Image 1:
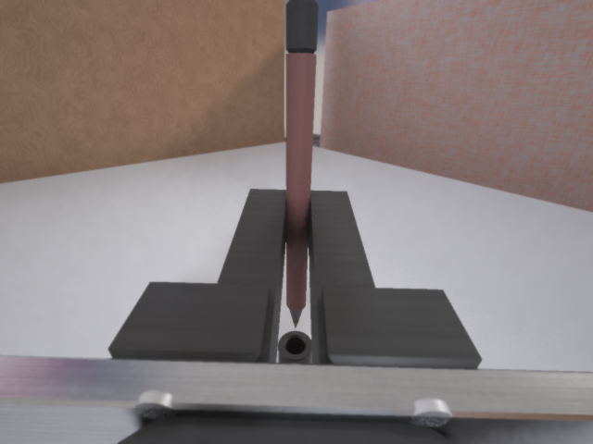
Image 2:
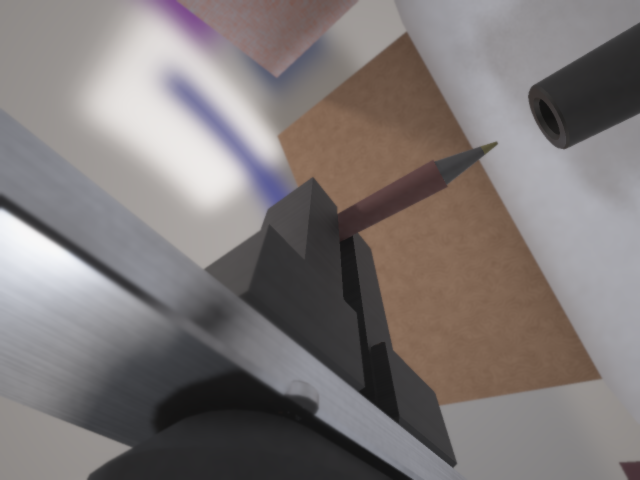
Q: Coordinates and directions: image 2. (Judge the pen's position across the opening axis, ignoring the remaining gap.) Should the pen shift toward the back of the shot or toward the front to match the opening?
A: Toward the front
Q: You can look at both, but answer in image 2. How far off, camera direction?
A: 0.9 mm too far from the camera.
